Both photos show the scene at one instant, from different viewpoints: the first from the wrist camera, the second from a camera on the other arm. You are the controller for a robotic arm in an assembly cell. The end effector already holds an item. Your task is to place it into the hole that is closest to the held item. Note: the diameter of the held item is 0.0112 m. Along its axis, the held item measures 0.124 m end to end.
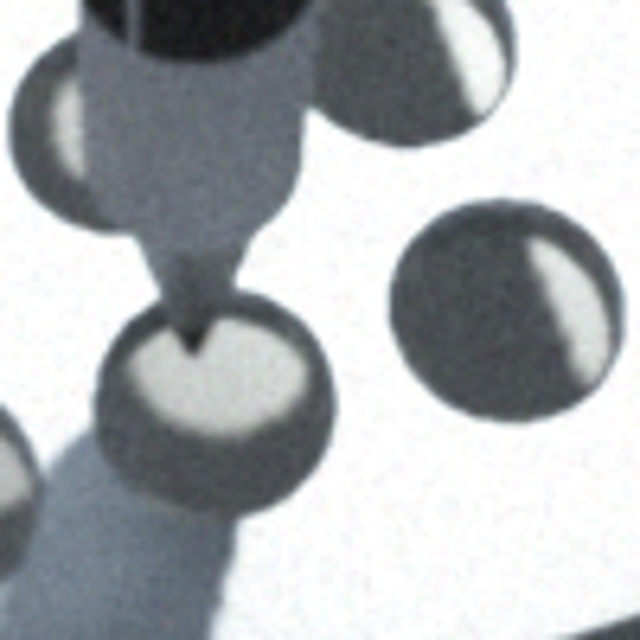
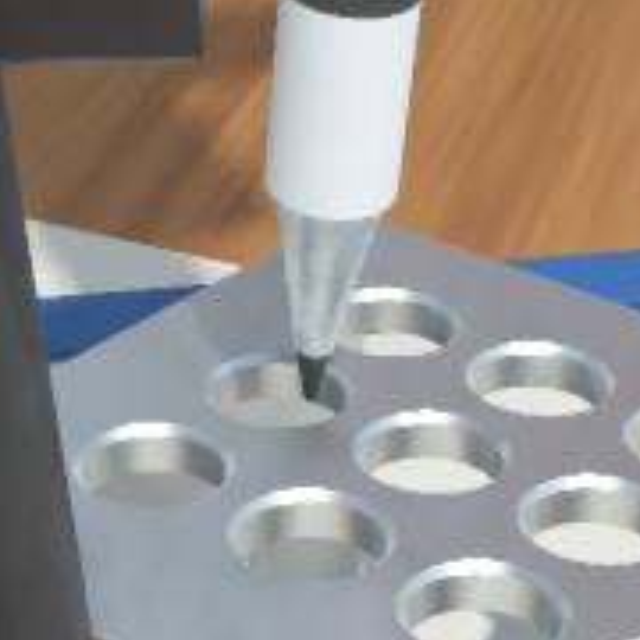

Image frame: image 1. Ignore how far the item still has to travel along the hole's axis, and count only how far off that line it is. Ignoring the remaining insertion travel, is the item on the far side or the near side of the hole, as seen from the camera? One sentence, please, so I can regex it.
It is on the far side.
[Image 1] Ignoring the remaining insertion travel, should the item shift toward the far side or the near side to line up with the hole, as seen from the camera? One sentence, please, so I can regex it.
It should shift toward the near side.
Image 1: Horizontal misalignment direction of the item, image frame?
left
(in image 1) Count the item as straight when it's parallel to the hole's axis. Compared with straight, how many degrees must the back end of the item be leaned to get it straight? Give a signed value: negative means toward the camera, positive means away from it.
-7°
